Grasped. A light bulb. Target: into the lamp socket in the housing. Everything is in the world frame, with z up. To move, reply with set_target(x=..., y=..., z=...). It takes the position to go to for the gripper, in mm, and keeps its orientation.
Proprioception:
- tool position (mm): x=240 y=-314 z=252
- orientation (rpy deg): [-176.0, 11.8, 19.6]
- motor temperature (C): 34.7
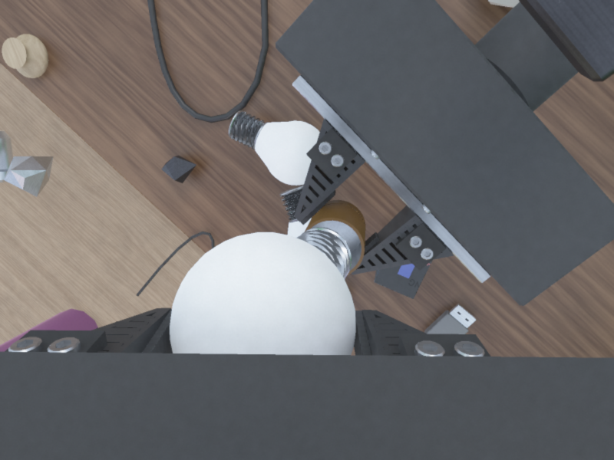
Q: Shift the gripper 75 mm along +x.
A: set_target(x=315, y=-314, z=252)
